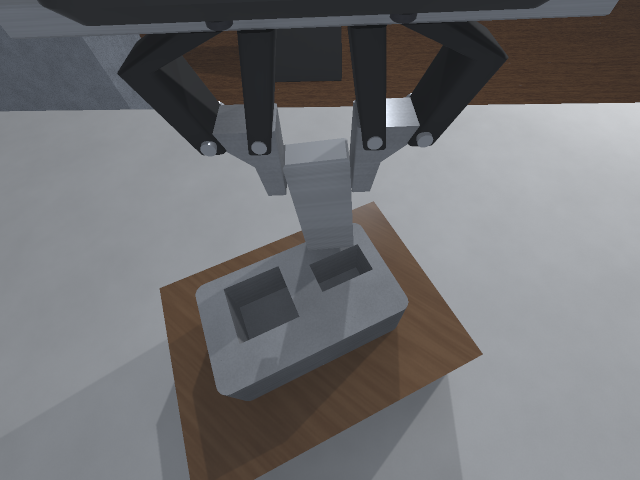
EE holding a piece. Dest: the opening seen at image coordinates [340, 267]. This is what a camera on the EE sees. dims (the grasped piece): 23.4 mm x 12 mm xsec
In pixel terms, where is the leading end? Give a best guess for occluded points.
(330, 239)

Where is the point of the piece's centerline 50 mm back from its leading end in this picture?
(319, 173)

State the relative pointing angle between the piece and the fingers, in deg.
5 degrees

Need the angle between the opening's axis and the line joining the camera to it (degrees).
26 degrees

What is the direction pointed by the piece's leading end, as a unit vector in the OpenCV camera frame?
[0.11, 0.52, 0.85]

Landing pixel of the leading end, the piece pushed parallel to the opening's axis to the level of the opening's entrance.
(330, 242)

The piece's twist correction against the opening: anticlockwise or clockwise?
The twist correction is anticlockwise.

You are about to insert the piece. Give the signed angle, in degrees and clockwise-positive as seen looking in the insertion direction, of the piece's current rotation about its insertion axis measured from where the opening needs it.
+22°

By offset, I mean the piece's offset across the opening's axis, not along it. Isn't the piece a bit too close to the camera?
No

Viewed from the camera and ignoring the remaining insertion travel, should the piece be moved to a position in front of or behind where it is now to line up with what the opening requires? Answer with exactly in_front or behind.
in_front

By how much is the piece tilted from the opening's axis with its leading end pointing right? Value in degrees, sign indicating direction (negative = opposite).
3

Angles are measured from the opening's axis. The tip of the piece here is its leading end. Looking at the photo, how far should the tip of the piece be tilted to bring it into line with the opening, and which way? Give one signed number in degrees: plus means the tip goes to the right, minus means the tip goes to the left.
-3°

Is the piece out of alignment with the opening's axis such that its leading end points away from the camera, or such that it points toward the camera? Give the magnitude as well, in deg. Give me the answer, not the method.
Away, 1 degree

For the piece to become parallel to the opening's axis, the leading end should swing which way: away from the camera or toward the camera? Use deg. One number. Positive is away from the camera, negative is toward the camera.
-1

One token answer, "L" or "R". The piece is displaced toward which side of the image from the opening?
L

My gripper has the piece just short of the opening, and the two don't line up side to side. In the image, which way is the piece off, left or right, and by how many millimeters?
Left, 4.6 mm

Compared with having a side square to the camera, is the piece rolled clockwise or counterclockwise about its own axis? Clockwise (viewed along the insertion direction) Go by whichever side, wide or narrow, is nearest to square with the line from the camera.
Clockwise
